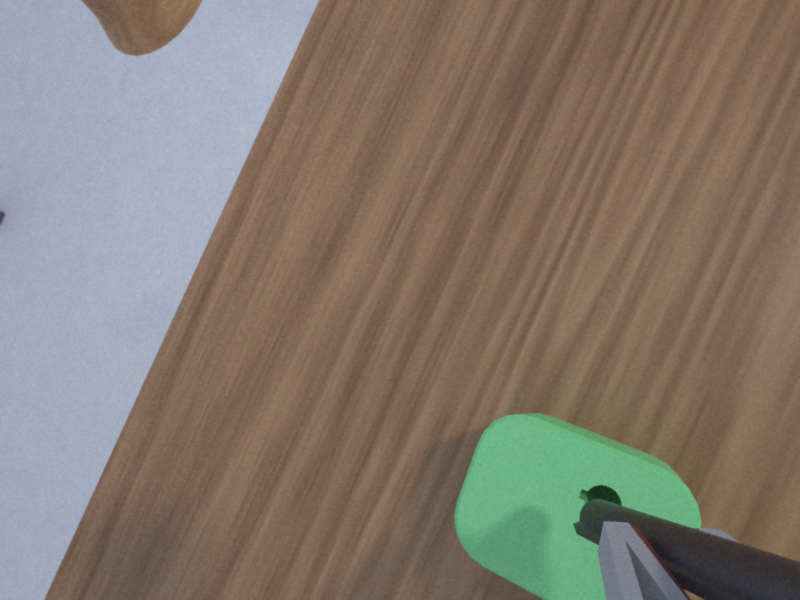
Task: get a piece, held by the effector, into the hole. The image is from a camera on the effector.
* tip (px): (598, 519)
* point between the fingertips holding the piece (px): (659, 540)
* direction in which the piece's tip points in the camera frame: [-0.07, 0.22, 0.97]
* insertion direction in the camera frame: [0.38, 0.18, 0.91]
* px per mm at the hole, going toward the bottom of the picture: 4.5
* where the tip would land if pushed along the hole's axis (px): (602, 503)
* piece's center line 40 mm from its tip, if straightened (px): (586, 577)

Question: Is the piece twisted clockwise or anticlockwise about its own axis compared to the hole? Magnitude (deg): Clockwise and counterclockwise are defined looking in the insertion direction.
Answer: anticlockwise, 39°

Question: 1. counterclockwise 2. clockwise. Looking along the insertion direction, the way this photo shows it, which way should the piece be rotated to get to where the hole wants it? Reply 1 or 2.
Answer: 2

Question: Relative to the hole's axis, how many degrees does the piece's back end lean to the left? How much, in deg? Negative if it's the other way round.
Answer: -26

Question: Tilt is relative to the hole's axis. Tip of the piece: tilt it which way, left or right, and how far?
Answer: 26° to the right

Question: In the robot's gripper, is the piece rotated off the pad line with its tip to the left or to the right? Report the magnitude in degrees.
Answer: 0°

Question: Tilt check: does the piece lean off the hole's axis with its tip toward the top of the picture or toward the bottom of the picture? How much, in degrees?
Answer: down, 2°
